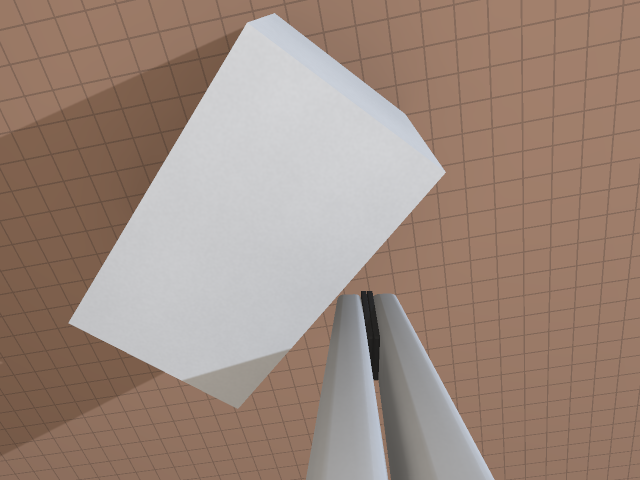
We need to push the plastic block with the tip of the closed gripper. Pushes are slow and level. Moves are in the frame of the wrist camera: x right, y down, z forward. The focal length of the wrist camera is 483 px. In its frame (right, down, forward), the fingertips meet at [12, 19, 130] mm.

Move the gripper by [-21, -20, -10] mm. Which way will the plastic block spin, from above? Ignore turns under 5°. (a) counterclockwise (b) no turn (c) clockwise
b

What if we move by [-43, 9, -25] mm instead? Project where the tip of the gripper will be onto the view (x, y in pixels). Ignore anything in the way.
[180, 366]

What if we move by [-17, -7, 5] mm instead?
[305, 283]

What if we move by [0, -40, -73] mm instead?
[424, 66]
